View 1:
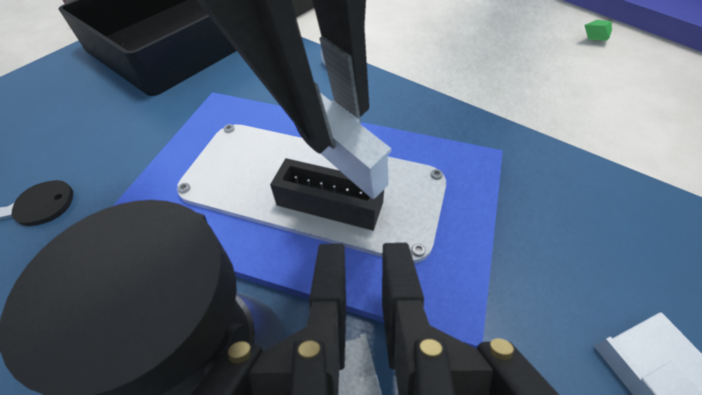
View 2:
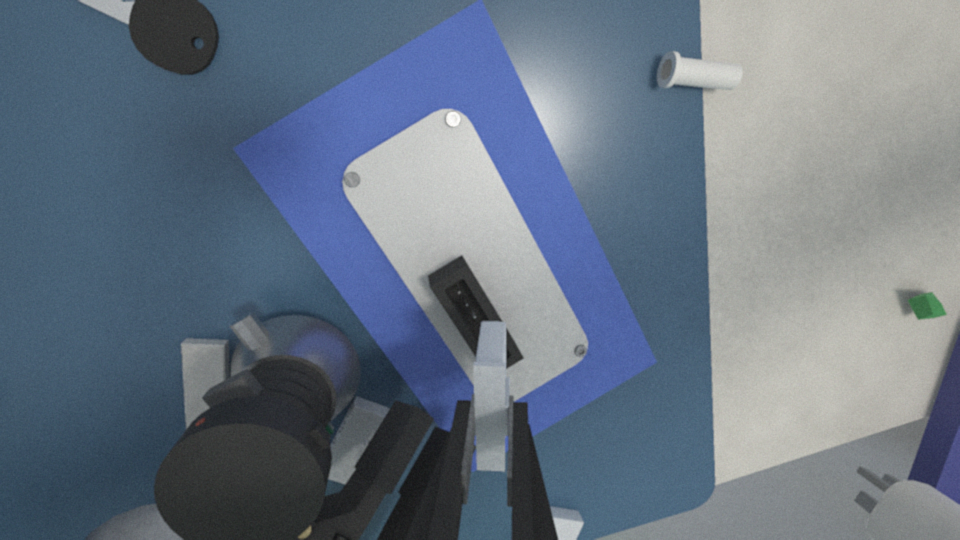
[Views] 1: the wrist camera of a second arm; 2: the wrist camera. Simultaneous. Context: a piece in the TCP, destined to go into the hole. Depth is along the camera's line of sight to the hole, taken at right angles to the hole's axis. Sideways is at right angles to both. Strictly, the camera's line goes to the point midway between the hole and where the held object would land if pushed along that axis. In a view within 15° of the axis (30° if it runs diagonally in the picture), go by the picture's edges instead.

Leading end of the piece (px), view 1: [343, 160]
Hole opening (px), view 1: [327, 182]
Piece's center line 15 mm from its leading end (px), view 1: [338, 139]
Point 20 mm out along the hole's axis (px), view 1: [323, 149]
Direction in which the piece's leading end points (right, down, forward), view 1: [0.11, 0.38, 0.92]
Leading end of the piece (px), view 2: [494, 368]
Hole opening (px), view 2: [479, 324]
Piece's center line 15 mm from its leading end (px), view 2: [492, 396]
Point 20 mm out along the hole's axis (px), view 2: [488, 346]
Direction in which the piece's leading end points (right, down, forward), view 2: [0.08, -0.40, 0.91]
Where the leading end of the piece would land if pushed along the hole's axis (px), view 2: [485, 344]
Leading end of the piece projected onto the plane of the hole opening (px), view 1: [345, 191]

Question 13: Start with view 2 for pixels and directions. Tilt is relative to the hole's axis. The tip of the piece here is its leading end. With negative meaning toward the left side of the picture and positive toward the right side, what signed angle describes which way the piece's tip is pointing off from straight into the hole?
+16°

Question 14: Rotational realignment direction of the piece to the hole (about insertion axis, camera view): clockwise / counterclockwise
counterclockwise

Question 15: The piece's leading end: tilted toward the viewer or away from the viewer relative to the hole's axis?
Toward

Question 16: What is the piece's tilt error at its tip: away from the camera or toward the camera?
The tip is off by 3° toward the camera.

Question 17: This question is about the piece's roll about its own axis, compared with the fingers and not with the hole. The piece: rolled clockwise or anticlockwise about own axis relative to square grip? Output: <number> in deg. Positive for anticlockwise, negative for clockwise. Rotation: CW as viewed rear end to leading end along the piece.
0

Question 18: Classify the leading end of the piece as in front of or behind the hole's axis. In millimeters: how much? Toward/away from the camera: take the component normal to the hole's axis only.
9.3 mm behind

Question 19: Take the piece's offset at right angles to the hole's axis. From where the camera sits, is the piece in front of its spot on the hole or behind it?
behind

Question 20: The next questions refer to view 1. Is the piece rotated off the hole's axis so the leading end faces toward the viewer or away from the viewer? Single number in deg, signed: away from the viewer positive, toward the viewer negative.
+14
